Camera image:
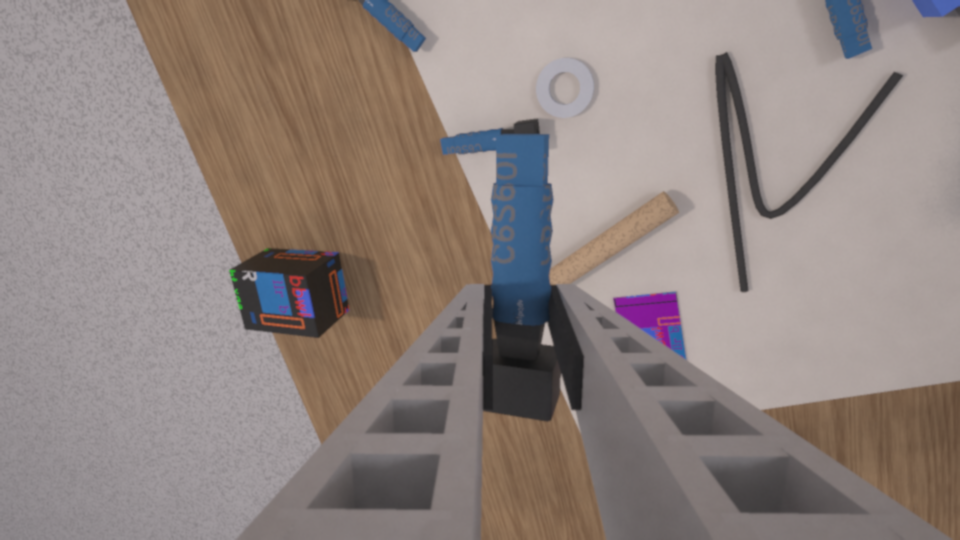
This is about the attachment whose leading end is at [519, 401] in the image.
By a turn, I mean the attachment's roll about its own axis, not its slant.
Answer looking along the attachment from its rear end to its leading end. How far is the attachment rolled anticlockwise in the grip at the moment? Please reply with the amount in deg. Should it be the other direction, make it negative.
-16
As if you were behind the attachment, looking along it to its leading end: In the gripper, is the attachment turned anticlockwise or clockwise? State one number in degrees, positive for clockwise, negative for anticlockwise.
16
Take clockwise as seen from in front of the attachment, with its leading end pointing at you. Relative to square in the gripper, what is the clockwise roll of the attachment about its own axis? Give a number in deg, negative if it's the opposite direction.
-16
